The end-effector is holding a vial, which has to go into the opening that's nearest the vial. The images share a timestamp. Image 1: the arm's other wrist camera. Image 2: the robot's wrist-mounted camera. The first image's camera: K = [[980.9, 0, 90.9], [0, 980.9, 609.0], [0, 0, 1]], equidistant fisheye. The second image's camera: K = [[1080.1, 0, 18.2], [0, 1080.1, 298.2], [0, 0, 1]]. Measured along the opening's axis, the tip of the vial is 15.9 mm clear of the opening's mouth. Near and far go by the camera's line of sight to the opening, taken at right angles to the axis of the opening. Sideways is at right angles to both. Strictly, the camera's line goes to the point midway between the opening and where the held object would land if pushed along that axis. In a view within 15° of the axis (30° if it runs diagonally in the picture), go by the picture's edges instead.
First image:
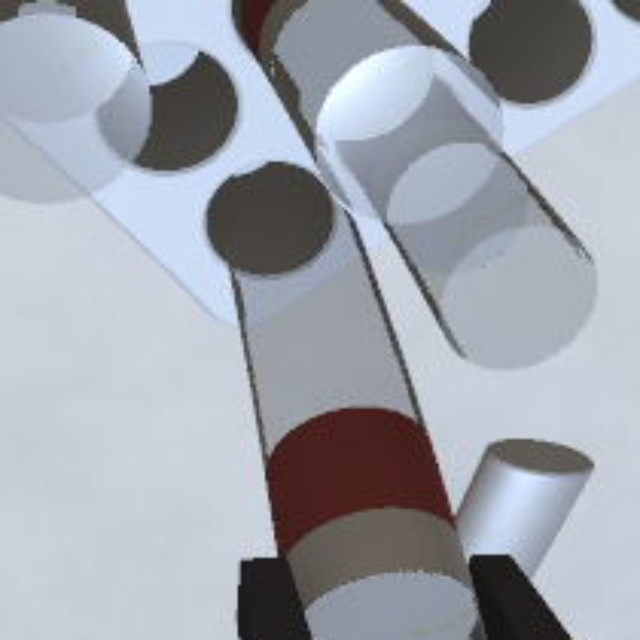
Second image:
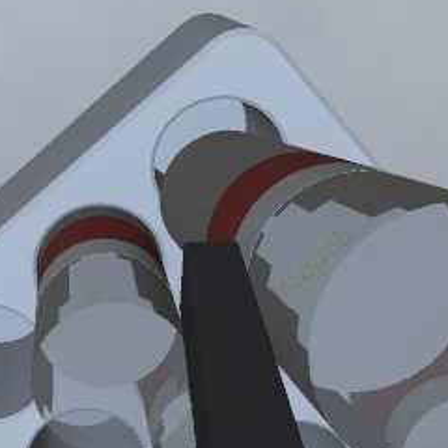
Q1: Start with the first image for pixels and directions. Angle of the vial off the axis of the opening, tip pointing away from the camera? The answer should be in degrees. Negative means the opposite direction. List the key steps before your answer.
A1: Tip at (293, 245)
50 mm back along its center line: (341, 429)
If it were straight, that would be at (355, 405)
The difference has a component of 19.5 px farther from the camera
At about 4.78 px/mm, that's 19.5 / 4.78 = 4.1 mm
Its rear end leans asin(4.1 / 50) = 5° that way, so its tip points closer to the camera
So: -5
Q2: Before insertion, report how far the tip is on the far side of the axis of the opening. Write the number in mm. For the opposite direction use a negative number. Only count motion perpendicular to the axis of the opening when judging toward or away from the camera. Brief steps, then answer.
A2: The first image: tip at (293, 245), opening at (271, 221)
The second image: tip at (225, 197), opening at (220, 165)
Let g be the gap along the axis, d the offset away from the first image's camera, and s the offset to the right in the first image
s ≈ 2.3 mm
In the first image it looks 5.8 mm out along the axis: 0.5 g + 0.87 d - 0.01 s = 5.8
In the second image it looks 5.6 mm out along the axis: 0.23 g - 0.95 d - 0.22 s = 5.6
Solving: g = 16.1 mm, d = -2.5 mm
So: -2.5
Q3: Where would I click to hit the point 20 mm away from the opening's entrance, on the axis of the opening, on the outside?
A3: (290, 270)
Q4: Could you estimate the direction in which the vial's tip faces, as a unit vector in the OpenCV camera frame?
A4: [-0.01, -0.83, 0.56]
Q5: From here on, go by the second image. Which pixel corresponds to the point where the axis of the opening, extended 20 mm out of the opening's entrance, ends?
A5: (235, 185)
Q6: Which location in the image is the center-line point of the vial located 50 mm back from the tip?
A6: (285, 235)
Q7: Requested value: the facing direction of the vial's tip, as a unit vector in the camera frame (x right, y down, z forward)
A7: [0.01, -0.21, 0.98]
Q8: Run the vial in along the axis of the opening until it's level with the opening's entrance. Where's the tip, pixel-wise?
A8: (214, 181)
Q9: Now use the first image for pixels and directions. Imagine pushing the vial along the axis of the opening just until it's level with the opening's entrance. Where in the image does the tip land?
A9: (277, 208)
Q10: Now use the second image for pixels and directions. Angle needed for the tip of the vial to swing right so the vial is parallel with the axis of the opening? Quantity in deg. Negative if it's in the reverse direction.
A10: 2
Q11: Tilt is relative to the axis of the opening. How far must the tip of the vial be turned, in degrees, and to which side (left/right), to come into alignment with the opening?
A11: 2 degrees, right
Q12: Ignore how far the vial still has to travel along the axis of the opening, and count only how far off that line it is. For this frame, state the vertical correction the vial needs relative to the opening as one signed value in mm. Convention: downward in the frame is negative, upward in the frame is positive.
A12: +3.2 mm
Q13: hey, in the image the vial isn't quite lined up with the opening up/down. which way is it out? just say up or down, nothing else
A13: down
